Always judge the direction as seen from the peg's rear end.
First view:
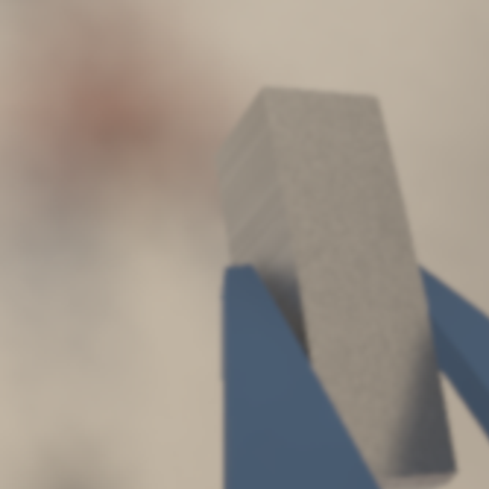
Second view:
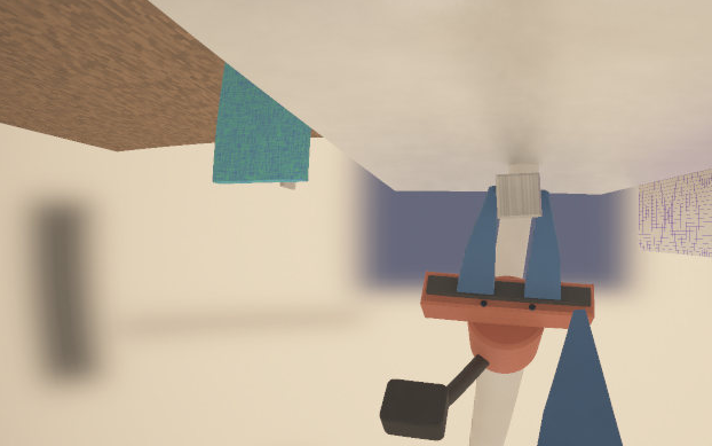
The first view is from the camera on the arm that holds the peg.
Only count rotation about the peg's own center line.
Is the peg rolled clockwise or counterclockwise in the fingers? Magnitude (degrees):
clockwise, 8°
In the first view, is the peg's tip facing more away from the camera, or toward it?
away
